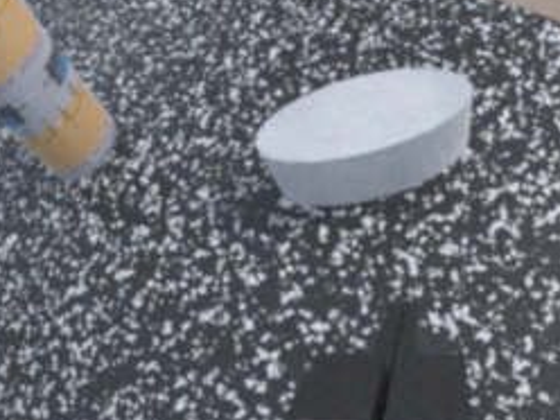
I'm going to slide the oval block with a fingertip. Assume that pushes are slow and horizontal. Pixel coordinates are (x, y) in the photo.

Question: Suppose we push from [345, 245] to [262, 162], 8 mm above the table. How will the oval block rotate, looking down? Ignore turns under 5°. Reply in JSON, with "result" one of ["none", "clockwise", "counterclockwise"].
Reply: {"result": "clockwise"}
